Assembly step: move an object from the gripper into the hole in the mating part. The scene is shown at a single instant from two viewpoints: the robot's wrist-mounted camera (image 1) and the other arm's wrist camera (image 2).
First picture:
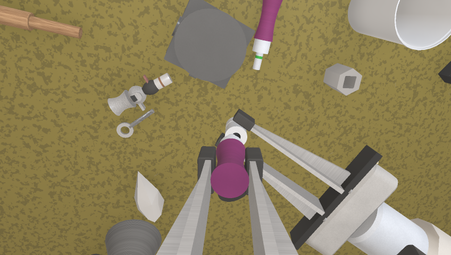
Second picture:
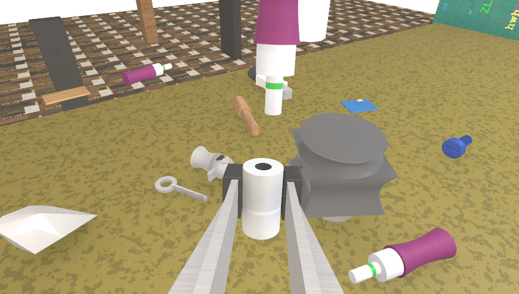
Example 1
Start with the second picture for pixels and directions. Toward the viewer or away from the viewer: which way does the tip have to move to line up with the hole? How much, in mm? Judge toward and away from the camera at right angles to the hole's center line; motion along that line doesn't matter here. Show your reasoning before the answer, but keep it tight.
The second picture: tip at (272, 113), hole at (263, 166)
The first picture: tip at (231, 138), hole at (236, 137)
Let g be the gap along the axis, d the offset away from the second picture's camera, and s the offset to the right in the second picture
s ≈ 3.3 mm
In the second picture it looks 24.5 mm out along the axis: 0.9 g + 0.44 d - 0.01 s = 24.5
In the first picture it looks -3.4 mm across the axis (right is positive): -0.8 d + 0.6 s = -3.4
Solving: g = 24.0 mm, d = 6.7 mm
Answer: 6.7 mm toward

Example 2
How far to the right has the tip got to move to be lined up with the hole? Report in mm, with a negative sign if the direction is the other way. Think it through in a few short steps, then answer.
Tip at (272, 113), hole at (263, 166)
Gap along the axis ≈ 24.0 mm
Pushed straight in, it lands at (270, 160)
Its miss has a component of 6.9 px to the right
Scale that way ≈ 2.1 px/mm
Offset = 6.9 / 2.1 = 3.3 mm
Answer: -3.3
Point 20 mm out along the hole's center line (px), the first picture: (236, 144)
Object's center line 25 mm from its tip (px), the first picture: (231, 149)
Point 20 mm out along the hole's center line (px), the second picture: (264, 125)
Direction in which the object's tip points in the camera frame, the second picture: [-0.03, 0.93, 0.37]
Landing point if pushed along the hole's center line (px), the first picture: (231, 129)
